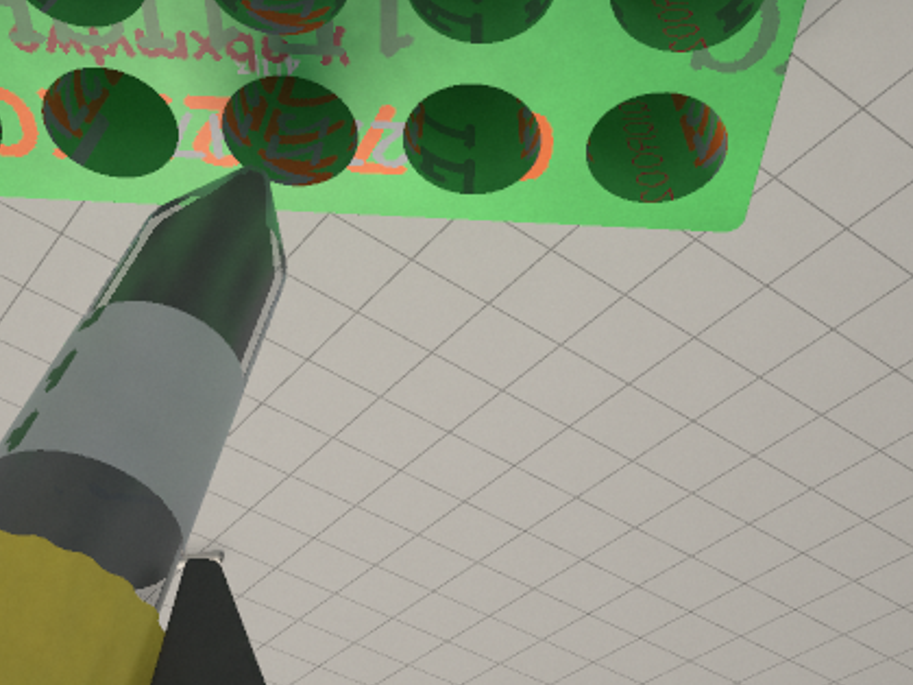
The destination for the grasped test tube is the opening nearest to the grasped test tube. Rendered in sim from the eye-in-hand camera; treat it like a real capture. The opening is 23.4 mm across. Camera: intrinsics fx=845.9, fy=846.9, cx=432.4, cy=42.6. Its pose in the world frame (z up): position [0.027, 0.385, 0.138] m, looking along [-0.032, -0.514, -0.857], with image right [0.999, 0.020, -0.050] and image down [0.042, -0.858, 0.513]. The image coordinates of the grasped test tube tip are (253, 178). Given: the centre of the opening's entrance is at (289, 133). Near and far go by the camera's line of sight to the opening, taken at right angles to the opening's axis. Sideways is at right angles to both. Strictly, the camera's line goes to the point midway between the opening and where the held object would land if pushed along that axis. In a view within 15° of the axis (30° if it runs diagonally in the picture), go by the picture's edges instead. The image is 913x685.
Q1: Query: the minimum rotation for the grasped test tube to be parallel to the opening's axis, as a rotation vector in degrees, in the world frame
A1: [4, 3, 0]
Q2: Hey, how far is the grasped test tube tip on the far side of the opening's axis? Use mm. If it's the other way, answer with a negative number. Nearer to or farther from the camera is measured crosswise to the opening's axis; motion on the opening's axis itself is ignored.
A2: +5
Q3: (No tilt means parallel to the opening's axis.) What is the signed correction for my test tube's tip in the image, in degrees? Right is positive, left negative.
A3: -5°
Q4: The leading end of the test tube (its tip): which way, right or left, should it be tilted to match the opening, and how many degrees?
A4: Left, 5°
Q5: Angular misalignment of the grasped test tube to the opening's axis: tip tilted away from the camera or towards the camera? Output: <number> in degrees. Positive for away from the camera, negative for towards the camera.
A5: +3
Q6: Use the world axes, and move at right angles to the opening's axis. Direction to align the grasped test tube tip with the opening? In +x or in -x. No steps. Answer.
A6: +x
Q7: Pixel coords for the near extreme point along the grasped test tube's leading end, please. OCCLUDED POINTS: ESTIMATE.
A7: (257, 166)
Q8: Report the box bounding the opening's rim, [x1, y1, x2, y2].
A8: [221, 75, 358, 186]
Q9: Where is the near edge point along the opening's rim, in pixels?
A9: (308, 79)
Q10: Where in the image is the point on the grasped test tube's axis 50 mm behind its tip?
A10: (121, 438)
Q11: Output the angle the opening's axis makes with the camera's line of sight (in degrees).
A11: 39 degrees
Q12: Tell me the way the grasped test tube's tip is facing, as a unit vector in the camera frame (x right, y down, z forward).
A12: [0.11, -0.44, 0.89]
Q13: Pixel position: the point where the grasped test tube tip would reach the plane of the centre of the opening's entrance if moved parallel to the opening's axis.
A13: (263, 150)
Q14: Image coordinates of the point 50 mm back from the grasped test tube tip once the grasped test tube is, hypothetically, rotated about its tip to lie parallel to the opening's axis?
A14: (151, 463)
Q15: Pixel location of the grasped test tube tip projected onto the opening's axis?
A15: (281, 160)
